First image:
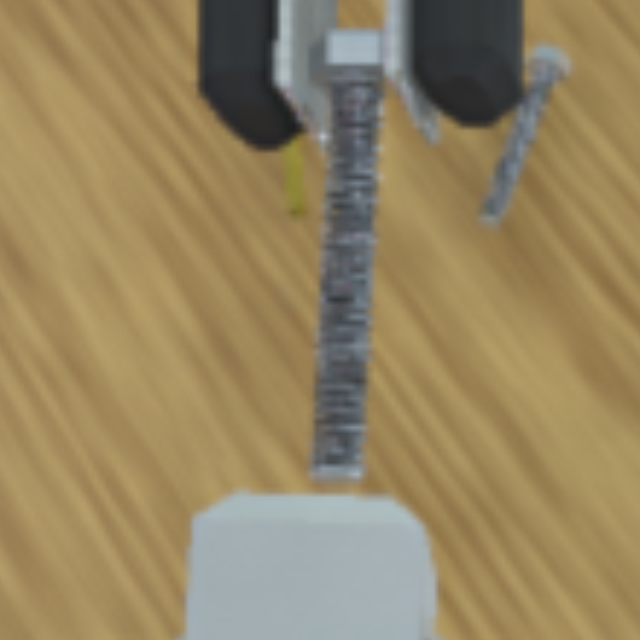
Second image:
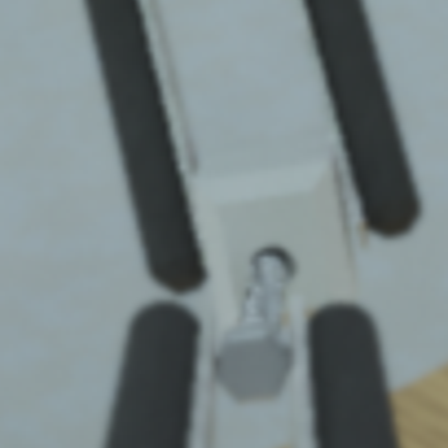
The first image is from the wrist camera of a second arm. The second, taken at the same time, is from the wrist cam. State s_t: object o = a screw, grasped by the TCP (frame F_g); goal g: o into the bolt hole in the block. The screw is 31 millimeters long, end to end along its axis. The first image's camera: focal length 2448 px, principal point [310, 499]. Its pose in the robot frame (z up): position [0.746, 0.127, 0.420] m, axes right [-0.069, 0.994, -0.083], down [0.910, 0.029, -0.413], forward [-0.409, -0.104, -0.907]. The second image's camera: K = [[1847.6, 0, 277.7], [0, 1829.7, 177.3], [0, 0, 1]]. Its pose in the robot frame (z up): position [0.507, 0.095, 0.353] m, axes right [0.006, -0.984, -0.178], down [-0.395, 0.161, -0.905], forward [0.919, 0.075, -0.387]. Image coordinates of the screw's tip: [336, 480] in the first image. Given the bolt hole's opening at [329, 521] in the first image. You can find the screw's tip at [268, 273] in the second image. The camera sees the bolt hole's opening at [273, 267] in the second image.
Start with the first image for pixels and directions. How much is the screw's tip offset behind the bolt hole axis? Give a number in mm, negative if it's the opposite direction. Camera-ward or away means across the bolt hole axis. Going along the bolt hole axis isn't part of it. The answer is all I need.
-0.2
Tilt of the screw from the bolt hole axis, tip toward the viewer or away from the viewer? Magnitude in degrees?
0 deg
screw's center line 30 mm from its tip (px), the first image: [357, 63]
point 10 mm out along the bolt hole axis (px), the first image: [337, 377]
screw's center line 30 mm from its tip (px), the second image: [252, 363]
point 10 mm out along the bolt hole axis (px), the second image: [268, 293]
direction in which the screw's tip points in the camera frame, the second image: [0.04, -0.21, 0.98]
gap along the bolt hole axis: 2.8 mm
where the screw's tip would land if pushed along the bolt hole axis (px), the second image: [269, 266]
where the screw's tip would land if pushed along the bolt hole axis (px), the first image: [334, 520]
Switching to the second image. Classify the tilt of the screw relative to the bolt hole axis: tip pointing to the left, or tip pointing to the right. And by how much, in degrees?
0 deg
